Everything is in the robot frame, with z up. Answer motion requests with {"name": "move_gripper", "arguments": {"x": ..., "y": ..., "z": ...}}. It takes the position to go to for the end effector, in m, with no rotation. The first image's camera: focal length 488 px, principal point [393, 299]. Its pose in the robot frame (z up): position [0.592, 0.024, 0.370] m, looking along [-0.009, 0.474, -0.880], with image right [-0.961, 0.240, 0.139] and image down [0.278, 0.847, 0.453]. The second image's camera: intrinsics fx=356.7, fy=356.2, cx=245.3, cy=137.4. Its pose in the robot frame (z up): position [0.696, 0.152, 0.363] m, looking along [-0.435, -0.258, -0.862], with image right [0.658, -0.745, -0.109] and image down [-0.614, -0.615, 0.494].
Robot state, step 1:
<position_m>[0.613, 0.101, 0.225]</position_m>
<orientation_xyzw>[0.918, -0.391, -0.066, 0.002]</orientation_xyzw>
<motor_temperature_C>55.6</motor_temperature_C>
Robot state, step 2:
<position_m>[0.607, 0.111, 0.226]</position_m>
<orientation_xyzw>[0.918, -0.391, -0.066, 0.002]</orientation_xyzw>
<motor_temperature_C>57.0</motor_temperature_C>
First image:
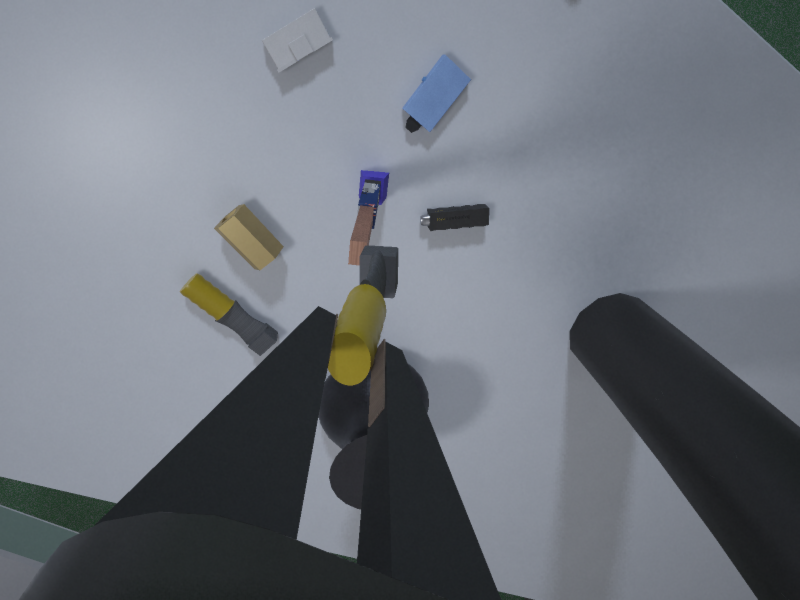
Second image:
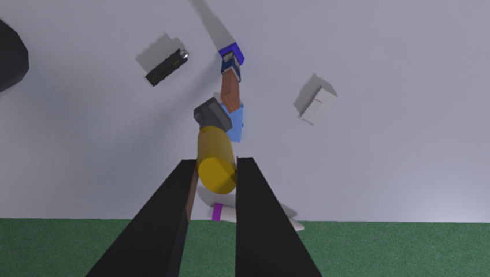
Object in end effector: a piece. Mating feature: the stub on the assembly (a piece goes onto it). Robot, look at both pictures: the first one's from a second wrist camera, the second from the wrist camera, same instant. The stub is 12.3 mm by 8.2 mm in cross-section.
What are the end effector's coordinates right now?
[0.607, 0.111, 0.226]
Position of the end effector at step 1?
[0.613, 0.101, 0.225]
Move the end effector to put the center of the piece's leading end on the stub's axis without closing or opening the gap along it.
{"name": "move_gripper", "arguments": {"x": 0.618, "y": 0.106, "z": 0.224}}
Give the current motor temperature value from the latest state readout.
57.0 C
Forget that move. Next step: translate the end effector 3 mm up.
{"name": "move_gripper", "arguments": {"x": 0.607, "y": 0.111, "z": 0.229}}
